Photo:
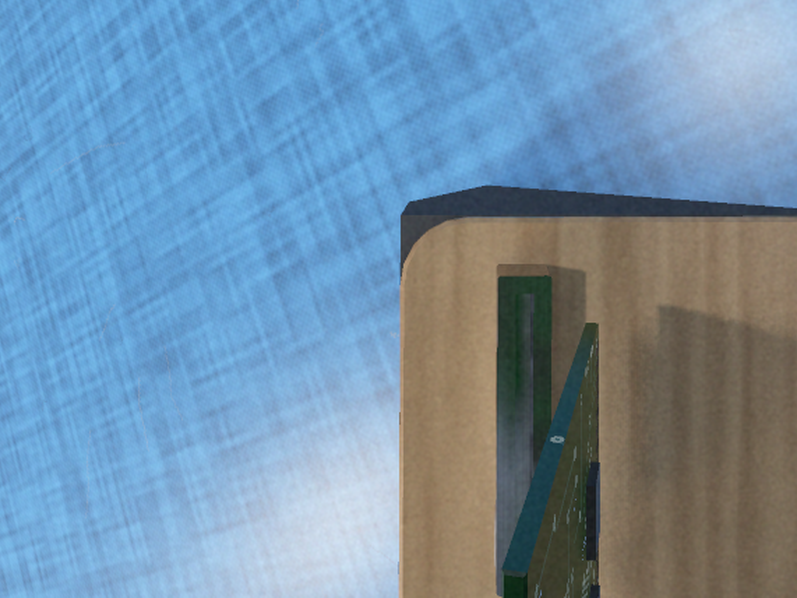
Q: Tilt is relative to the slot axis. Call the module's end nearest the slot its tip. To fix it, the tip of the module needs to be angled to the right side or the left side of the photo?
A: It needs to be angled to the left side.

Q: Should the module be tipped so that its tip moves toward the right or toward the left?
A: Its tip should move toward the left.

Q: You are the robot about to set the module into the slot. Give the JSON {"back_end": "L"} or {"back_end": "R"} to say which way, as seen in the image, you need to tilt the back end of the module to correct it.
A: {"back_end": "R"}

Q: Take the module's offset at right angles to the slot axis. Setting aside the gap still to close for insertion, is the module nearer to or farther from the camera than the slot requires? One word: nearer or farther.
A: farther

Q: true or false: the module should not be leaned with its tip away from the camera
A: true

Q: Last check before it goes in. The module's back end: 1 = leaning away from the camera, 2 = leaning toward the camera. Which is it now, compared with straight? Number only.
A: 2

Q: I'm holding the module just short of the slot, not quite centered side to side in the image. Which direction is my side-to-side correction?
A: Leftward.

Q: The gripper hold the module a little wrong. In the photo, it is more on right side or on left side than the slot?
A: Right side
